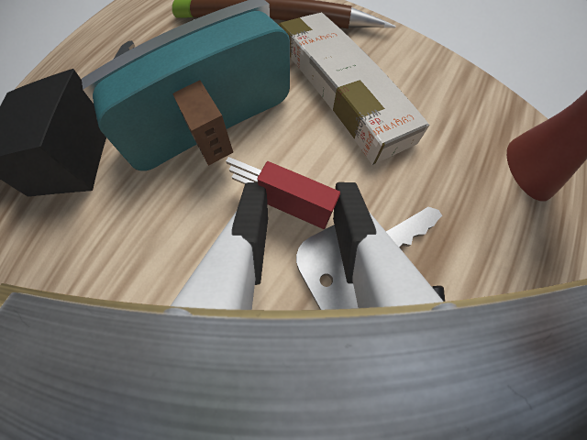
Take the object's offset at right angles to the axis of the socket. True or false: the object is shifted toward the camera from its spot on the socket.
False
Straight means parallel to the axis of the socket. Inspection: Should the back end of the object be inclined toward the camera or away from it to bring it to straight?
The back end should be inclined 5° toward the camera.
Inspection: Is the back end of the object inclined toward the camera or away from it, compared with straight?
The back end is inclined 5° away from the camera.
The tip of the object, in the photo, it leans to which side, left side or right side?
left
